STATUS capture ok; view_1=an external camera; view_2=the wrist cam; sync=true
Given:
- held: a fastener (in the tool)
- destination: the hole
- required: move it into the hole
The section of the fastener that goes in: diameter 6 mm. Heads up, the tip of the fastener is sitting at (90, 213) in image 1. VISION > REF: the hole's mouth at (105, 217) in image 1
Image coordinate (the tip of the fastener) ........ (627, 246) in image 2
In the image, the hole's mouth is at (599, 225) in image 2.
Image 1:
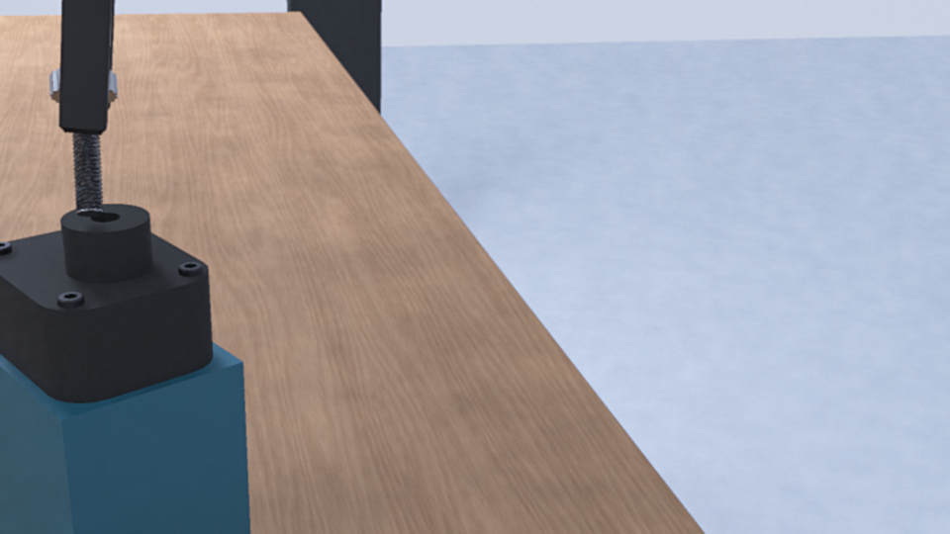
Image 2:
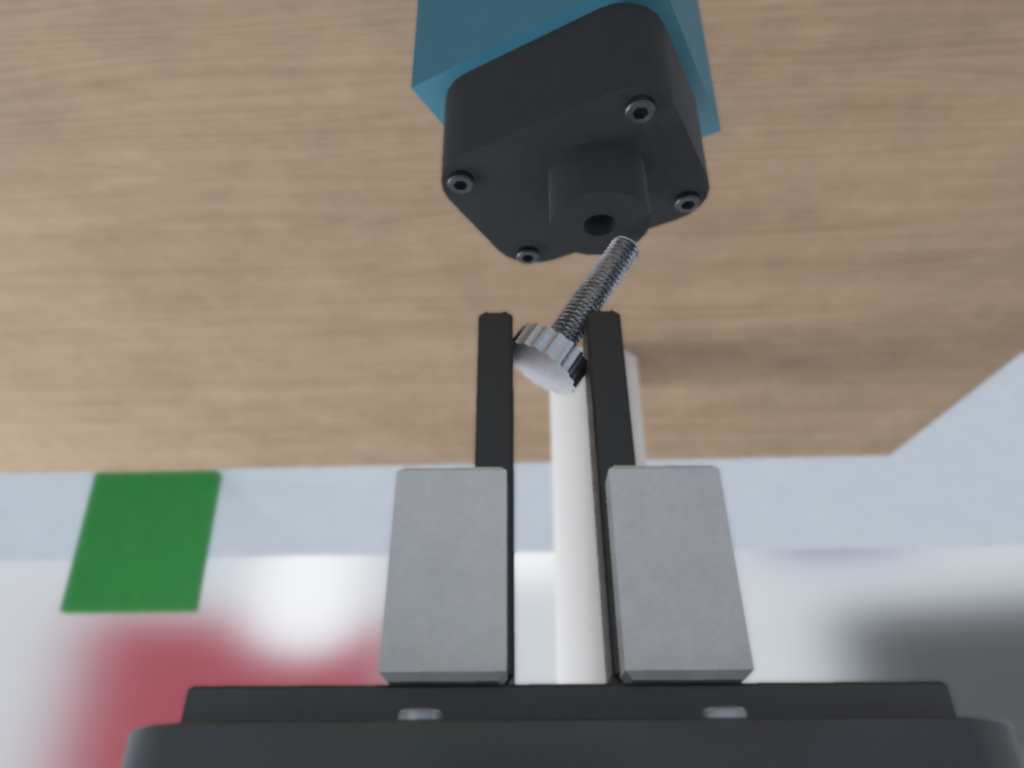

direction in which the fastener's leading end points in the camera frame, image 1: [0.11, 0.98, -0.18]
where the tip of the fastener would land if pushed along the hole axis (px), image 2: (625, 234)
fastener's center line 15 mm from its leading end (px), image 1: (86, 147)
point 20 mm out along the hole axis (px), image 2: (606, 315)
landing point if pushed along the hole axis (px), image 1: (91, 226)
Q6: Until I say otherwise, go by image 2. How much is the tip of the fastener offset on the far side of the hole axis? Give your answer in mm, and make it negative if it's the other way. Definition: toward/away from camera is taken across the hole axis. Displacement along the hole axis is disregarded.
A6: 3.7
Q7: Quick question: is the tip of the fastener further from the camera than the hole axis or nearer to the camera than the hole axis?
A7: further
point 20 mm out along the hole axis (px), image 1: (98, 130)
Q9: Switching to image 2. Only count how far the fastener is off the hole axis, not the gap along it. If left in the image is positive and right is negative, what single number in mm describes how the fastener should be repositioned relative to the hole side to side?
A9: +4.8 mm
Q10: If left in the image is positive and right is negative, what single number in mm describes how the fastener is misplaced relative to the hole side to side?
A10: -4.8 mm
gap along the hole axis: 2.9 mm
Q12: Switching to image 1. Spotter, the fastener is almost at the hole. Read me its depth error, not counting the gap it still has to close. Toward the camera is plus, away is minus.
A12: +5.1 mm
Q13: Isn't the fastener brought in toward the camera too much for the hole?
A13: Yes
